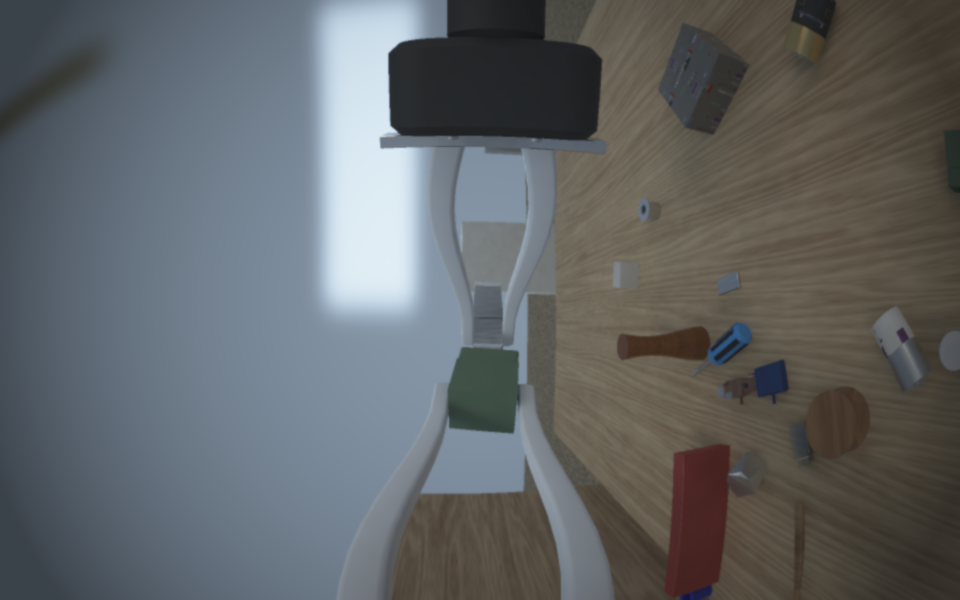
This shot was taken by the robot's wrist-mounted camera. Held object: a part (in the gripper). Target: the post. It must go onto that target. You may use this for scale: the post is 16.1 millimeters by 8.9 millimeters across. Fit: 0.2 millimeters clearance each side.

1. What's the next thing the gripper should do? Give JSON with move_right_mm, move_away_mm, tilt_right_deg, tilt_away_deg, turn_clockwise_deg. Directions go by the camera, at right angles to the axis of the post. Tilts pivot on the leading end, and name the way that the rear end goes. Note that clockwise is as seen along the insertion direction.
{"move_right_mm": -0.6, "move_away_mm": 8.8, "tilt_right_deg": 5, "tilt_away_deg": 0, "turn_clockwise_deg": 0}
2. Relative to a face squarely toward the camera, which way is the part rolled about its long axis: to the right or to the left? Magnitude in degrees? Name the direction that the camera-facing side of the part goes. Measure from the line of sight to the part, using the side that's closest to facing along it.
Left, 6°
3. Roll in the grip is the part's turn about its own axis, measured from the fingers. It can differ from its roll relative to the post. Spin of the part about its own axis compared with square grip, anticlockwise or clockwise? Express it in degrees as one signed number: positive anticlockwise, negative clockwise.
-1
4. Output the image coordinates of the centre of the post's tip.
[487, 352]
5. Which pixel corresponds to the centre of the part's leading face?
[489, 365]
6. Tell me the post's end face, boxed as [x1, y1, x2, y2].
[475, 346, 500, 357]
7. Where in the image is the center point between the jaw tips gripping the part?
[484, 387]
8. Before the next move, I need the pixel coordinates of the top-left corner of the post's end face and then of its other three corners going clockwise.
[475, 346], [500, 347], [500, 357], [475, 356]
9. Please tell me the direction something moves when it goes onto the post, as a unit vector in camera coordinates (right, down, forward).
[0.02, -0.42, 0.91]
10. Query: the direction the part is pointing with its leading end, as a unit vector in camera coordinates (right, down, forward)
[0.11, -0.41, 0.91]
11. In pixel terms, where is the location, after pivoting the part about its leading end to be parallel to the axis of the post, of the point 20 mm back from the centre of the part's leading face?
[489, 392]
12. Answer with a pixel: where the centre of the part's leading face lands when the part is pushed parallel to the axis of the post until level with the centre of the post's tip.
[489, 337]
